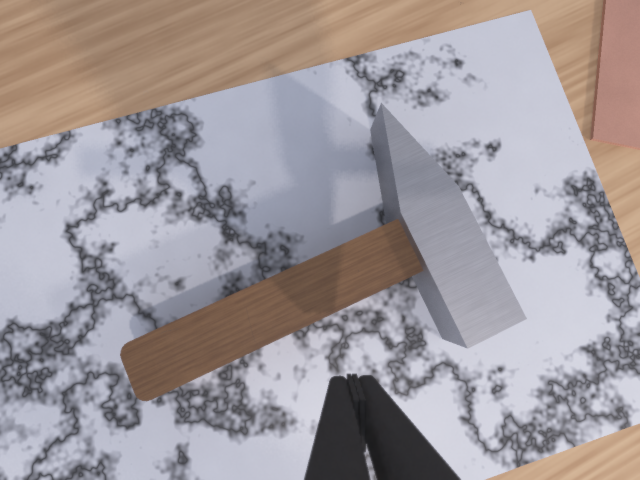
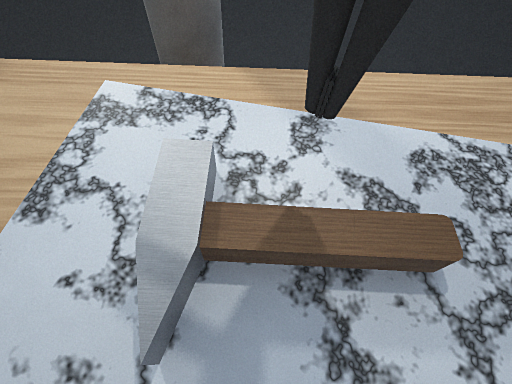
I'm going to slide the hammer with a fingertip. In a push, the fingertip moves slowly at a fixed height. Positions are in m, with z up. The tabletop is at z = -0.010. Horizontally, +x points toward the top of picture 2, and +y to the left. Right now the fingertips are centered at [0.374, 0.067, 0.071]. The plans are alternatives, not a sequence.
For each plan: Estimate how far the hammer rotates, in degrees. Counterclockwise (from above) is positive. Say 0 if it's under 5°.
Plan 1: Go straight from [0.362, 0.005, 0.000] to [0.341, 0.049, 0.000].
-11
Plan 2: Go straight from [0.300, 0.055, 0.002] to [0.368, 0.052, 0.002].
33
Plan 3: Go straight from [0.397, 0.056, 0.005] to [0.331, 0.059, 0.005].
-19
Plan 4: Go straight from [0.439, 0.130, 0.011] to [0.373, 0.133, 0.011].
0
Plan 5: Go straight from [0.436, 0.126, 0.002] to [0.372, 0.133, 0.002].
0
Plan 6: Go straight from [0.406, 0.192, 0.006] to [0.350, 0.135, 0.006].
-27
